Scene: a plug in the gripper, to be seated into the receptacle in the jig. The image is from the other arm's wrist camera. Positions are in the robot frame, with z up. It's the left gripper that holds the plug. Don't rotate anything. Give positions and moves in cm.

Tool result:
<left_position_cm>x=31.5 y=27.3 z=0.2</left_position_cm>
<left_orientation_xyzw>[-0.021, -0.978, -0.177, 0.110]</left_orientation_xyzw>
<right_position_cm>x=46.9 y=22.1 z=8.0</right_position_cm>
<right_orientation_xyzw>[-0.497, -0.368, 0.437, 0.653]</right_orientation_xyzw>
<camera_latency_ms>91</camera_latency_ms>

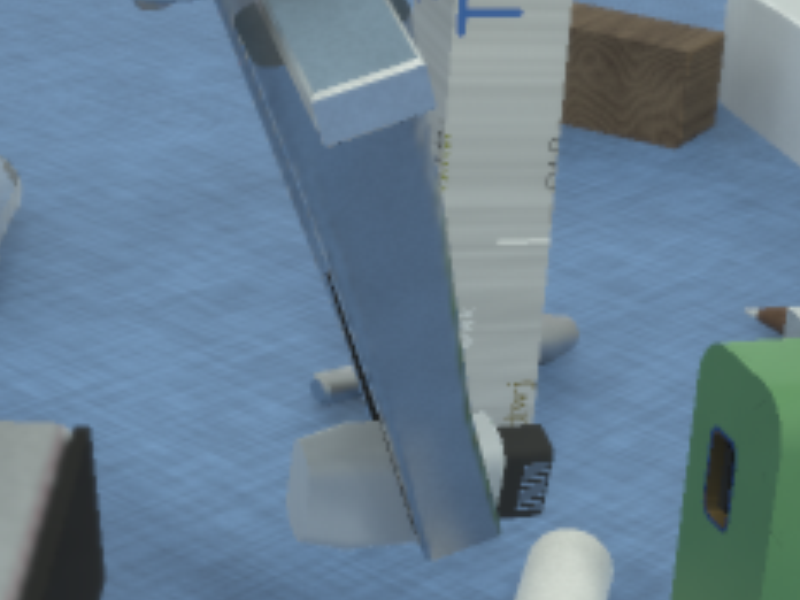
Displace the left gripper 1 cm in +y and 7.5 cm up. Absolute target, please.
x=31.5 y=28.3 z=7.7
